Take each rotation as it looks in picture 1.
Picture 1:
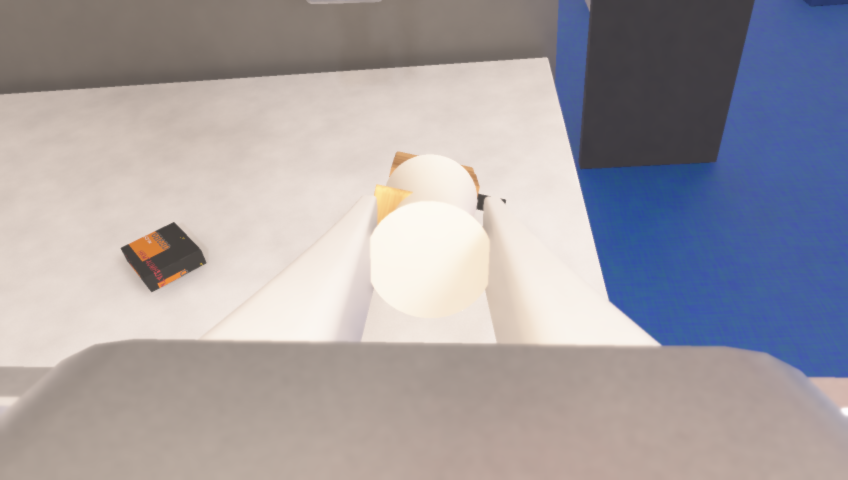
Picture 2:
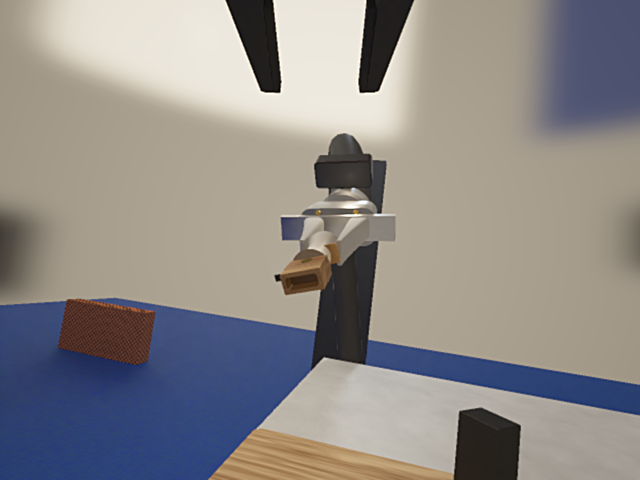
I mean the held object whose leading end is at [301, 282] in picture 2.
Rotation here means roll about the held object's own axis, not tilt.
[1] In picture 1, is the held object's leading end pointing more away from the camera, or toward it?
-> Away

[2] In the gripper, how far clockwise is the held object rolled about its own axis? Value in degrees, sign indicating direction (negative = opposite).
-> 12
